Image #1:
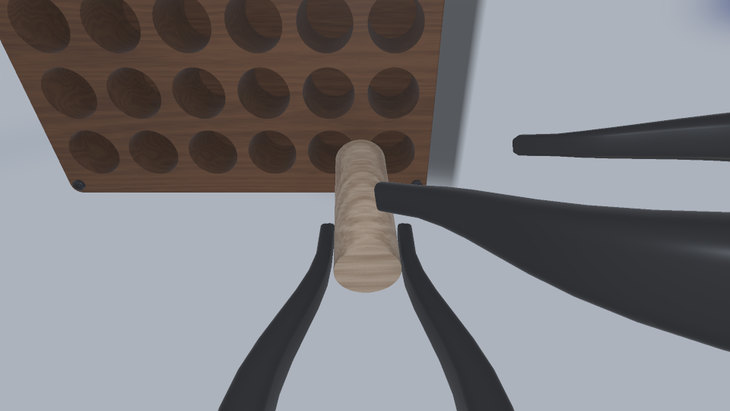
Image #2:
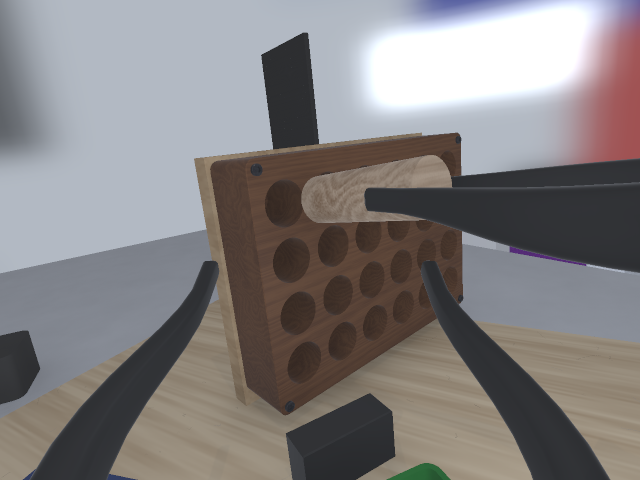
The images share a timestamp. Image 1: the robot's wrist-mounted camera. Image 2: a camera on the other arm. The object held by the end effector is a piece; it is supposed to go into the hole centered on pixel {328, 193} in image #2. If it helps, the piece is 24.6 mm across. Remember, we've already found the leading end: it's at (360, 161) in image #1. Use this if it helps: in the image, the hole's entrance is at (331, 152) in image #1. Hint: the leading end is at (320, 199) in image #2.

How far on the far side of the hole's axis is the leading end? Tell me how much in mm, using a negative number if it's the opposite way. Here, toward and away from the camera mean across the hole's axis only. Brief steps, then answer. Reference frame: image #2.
Image #2: leading end at (320, 199), hole at (328, 193)
Image #1: leading end at (360, 161), hole at (331, 152)
Let g be the gap along the axis, d the offset away from image #2's camera, and s the offset downward in image #2
s ≈ 3.4 mm
In image #2 it looks -4.1 mm out along the axis: 0.68 g + 0.74 d - 0.01 s = -4.1
In image #1 it looks 14.6 mm across the axis (right is positive): -1.0 d + 0.01 s = 14.6
Solving: g = 9.9 mm, d = -14.6 mm
So: -14.6
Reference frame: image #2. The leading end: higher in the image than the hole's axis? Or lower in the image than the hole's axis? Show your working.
Leading end at (320, 199), hole at (328, 193)
Gap along the axis ≈ 9.9 mm
Pushed straight in, it lands at (308, 198)
Its miss has a component of 6.2 px toward the bottom of the picture
Scale that way ≈ 1.82 px/mm
Offset = 6.2 / 1.82 = 3.4 mm
So: Lower
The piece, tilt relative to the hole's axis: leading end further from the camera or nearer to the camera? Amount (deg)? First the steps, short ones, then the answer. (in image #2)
Leading end at (320, 199)
30 mm back along its center line: (359, 195)
If it were straight, that would be at (363, 202)
The difference has a component of 3.2 px nearer to the camera
At about 1.47 px/mm, that's 3.2 / 1.47 = 2.2 mm
Its tail end leans asin(2.2 / 30) = 4° that way, so its leading end points further from the camera
So: Further, 4°
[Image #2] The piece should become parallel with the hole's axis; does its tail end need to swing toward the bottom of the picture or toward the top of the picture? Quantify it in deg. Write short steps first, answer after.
Leading end at (320, 199)
30 mm back along its center line: (359, 195)
If it were straight, that would be at (363, 202)
The difference has a component of 6.9 px toward the top of the picture
At about 2.17 px/mm, that's 6.9 / 2.17 = 3.2 mm
Its tail end leans asin(3.2 / 30) = 6° that way, so its leading end points toward the bottom of the picture
So: Down, 6°
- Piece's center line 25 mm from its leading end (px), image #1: (362, 192)
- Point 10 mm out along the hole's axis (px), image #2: (341, 194)
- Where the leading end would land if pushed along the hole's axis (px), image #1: (360, 152)
